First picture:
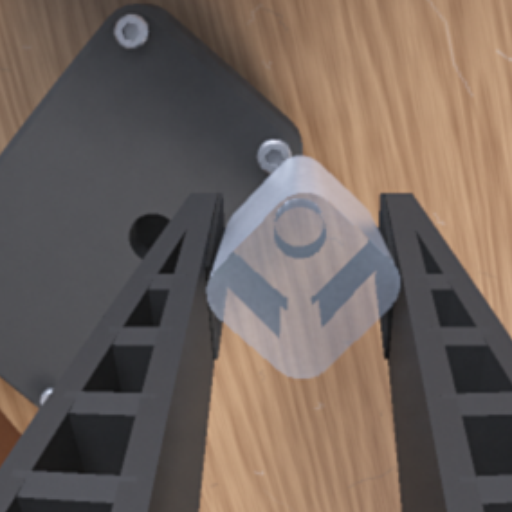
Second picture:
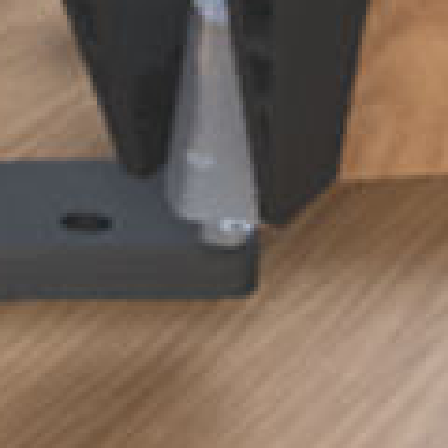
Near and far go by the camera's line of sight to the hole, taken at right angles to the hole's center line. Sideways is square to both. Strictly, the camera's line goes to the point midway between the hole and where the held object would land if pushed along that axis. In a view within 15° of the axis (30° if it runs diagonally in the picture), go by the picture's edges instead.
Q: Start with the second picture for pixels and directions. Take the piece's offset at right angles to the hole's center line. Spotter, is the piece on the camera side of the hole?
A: Yes
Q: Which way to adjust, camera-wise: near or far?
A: Far.
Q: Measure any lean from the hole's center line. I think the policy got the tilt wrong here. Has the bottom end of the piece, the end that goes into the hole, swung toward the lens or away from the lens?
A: toward
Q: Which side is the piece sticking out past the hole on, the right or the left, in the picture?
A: right
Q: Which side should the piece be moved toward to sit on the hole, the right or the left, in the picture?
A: left
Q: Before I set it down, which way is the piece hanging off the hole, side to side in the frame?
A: Right
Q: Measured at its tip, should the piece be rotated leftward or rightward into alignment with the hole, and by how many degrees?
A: Rightward, 4°
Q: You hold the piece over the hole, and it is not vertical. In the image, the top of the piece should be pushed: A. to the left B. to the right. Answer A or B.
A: A
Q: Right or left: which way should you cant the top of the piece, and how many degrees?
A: Left, 4 degrees
